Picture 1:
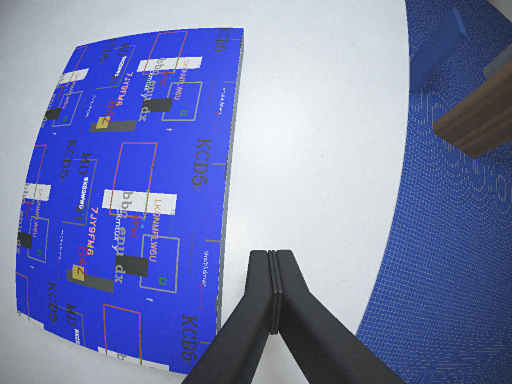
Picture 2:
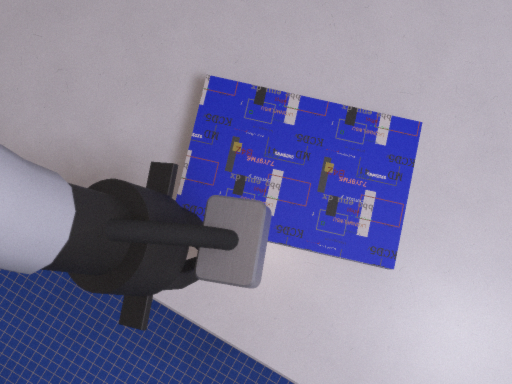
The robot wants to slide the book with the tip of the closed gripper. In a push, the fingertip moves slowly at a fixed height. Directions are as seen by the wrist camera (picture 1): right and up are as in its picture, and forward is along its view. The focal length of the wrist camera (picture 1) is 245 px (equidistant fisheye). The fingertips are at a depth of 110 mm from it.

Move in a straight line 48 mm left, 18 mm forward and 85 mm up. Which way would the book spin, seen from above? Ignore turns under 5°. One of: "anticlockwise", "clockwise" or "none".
anticlockwise
